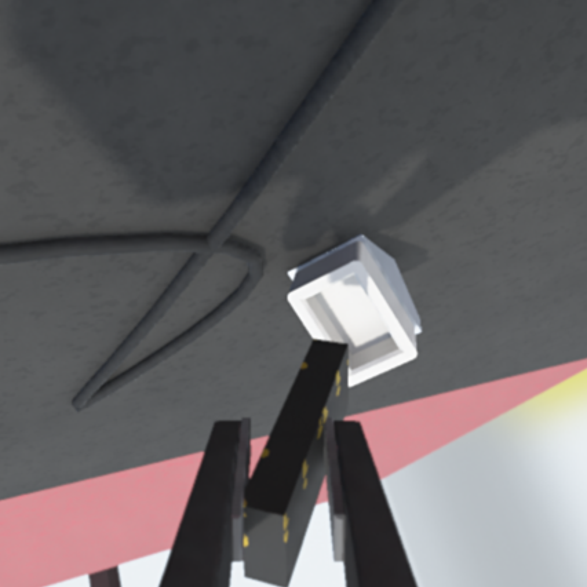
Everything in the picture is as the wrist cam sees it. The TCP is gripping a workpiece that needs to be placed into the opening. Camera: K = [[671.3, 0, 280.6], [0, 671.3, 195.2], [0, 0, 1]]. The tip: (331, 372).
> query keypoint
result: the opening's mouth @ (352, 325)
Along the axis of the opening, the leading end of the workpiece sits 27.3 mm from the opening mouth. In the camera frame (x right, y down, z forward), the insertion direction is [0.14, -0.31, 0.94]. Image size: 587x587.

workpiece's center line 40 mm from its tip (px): (273, 522)
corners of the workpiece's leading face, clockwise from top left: (313, 337), (348, 343), (348, 405), (314, 399)
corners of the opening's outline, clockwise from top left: (304, 300), (353, 276), (399, 350), (350, 372)
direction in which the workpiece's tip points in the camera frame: [0.31, -0.40, 0.86]
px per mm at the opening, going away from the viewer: 3.5
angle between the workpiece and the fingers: 21°
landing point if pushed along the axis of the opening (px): (339, 313)

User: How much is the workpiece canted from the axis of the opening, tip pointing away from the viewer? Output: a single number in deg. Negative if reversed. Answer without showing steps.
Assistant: -7

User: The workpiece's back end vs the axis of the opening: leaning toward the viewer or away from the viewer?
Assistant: away

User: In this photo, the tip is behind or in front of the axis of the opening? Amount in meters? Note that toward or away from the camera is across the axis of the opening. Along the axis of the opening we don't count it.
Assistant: in front, 0.0030 m

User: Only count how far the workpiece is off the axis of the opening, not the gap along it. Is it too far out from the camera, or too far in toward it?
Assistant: Too far in toward the camera, 3.0 mm.

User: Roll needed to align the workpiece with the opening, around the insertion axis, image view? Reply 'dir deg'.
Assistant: ccw 31

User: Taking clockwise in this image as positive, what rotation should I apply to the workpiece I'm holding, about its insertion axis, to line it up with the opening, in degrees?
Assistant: -31°

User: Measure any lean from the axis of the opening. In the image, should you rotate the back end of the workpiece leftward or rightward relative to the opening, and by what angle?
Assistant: Rightward, 9°
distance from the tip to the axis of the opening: 0.0048 m
